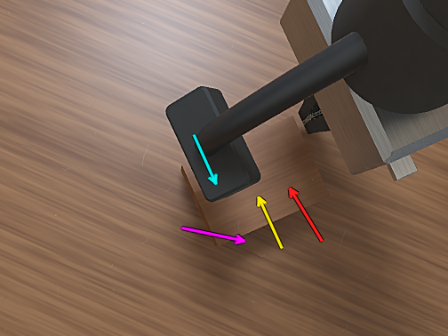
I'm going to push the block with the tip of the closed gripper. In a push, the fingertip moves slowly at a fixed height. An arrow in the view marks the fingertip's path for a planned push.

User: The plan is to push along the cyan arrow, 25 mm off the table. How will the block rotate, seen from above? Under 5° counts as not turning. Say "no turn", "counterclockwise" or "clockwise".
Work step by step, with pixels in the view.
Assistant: The push goes from [194, 135] to [215, 183].
In the view, it goes mostly down.
The center of mass is at [252, 182].
The push's line passes left of the center of mass.
Pushing down, left of the center of mass, turns it counterclockwise.
Answer: counterclockwise
